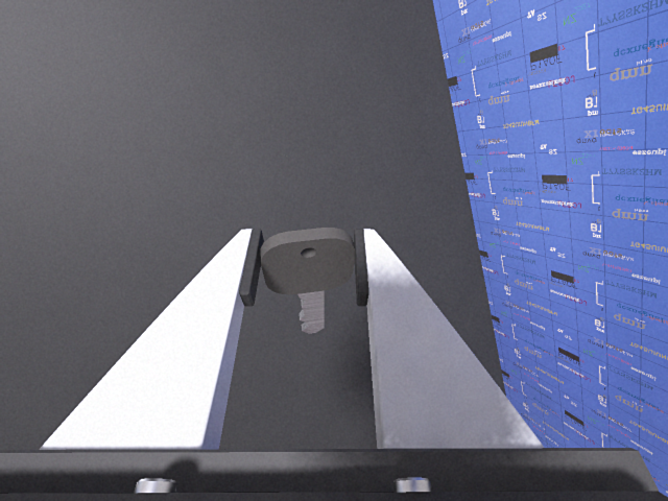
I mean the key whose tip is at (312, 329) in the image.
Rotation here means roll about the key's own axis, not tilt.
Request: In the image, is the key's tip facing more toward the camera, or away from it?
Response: away
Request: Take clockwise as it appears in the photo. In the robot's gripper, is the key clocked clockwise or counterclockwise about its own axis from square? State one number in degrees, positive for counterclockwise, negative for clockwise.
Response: 9
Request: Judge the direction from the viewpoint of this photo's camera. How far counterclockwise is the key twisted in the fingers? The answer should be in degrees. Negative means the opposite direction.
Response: 9
